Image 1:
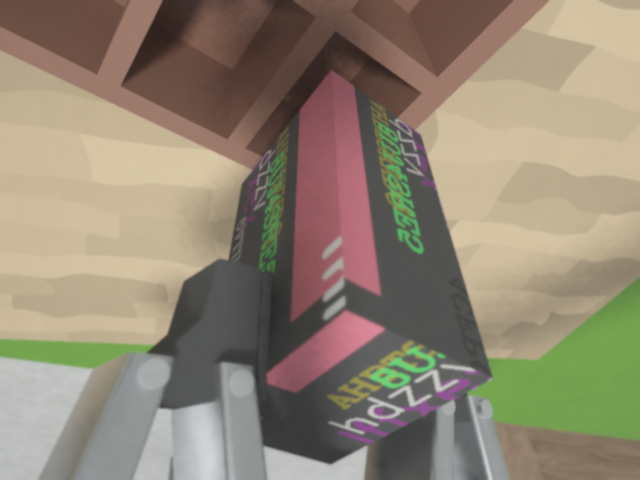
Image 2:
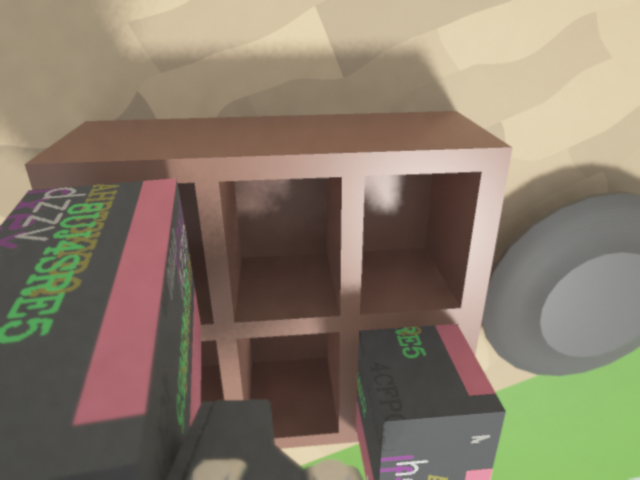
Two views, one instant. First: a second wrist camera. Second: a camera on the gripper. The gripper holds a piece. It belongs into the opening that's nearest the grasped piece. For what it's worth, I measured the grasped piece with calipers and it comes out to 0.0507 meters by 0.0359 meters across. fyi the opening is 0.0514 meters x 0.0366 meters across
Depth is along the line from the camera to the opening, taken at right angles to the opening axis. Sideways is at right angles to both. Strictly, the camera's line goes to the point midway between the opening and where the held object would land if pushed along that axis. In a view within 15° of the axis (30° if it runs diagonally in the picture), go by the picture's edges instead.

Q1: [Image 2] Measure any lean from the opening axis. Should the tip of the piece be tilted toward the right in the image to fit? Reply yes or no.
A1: yes
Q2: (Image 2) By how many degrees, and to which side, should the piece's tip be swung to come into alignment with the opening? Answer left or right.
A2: 7 degrees, right
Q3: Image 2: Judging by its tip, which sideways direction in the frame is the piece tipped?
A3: Left
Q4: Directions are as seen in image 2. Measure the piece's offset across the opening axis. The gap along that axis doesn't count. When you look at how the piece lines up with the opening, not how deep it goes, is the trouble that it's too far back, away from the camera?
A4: No
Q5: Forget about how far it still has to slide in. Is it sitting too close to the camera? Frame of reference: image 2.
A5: Yes
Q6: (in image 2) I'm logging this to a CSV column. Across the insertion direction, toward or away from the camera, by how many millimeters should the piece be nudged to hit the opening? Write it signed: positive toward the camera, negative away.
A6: -4.1
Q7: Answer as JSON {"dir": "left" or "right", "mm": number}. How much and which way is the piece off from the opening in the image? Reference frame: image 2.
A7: {"dir": "left", "mm": 4.7}
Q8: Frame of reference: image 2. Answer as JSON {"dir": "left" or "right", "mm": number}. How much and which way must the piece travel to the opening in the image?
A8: {"dir": "right", "mm": 4.7}
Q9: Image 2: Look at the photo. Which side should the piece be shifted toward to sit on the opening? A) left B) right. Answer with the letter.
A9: B
